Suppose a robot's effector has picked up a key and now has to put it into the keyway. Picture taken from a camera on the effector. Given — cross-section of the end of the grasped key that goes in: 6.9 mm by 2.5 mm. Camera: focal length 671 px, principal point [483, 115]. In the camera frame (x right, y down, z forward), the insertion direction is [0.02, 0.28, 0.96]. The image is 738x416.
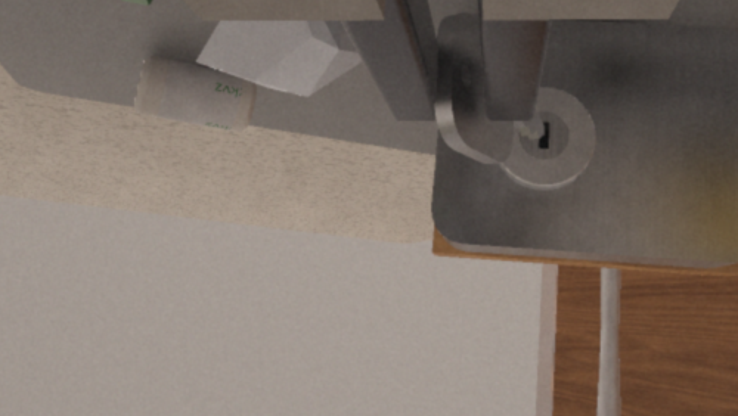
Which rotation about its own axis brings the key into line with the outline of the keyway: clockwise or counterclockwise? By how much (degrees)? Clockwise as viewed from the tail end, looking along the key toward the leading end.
4 degrees clockwise
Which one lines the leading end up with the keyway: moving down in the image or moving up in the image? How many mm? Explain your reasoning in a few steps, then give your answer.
Leading end at [539, 130], keyway at [544, 135]
Gap along the axis ≈ 10.7 mm
Pushed straight in, it lands at [536, 141]
Its miss has a component of 6.4 px down in the image
Scale that way ≈ 3.78 px/mm
Offset = 6.4 / 3.78 = 1.7 mm
Answer: 1.7 mm up
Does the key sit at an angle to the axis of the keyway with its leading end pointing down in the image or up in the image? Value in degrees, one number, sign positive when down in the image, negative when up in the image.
1
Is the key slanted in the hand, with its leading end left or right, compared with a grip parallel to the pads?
Right
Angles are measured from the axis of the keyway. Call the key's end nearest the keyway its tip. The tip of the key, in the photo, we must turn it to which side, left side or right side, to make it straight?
left
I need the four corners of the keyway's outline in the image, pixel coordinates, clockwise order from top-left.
[539, 121], [550, 122], [548, 149], [538, 148]
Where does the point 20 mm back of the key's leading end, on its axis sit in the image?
[503, 107]
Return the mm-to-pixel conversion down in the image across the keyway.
3.8
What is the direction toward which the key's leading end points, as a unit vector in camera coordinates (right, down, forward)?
[0.45, 0.27, 0.85]
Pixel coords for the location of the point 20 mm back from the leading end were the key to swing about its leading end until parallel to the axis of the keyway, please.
[544, 105]
